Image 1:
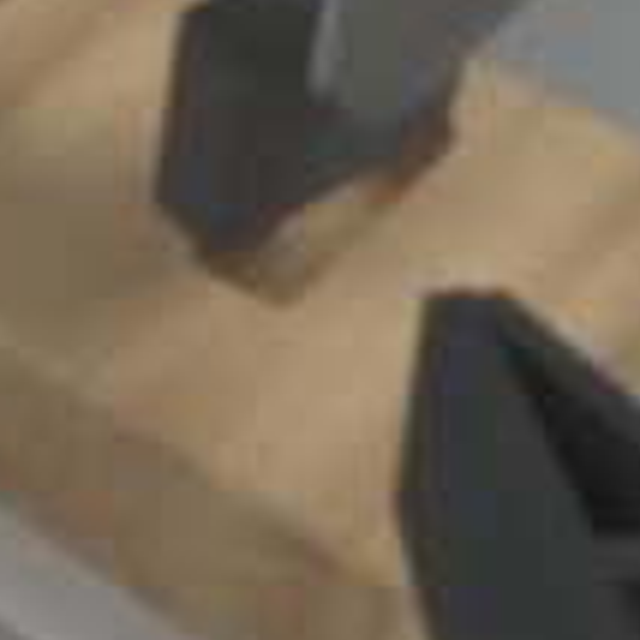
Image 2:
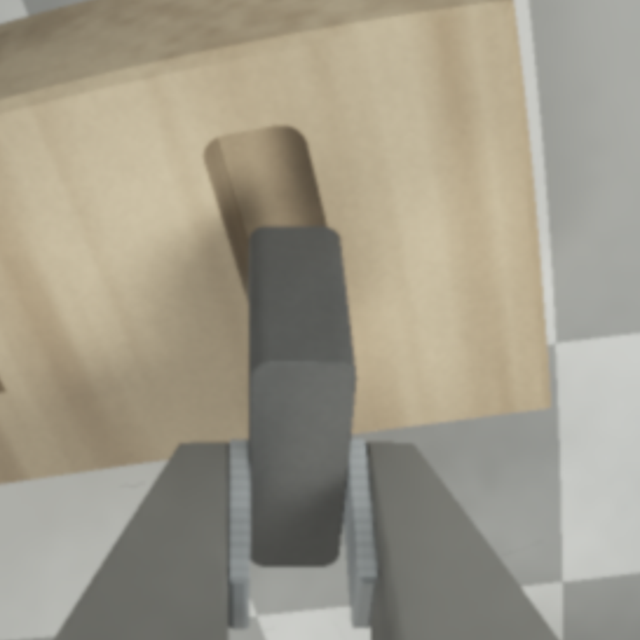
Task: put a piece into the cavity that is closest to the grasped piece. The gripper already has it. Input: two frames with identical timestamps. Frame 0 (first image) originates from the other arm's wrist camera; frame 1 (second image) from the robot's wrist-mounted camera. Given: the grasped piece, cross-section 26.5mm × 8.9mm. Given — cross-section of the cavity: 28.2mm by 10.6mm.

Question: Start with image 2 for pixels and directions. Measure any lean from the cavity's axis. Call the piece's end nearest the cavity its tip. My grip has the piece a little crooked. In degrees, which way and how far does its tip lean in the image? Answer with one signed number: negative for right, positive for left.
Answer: 2°
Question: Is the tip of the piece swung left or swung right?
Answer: It's swung left.
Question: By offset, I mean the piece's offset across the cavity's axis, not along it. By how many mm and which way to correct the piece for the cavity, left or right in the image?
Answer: 1.4 mm left
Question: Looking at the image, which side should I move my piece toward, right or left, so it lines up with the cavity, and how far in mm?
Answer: Left, 1.4 mm
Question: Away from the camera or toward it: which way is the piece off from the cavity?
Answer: away
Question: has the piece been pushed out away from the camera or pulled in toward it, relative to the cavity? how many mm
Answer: pushed out away from the camera, 5.3 mm
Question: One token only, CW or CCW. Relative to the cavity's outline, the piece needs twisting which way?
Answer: CCW
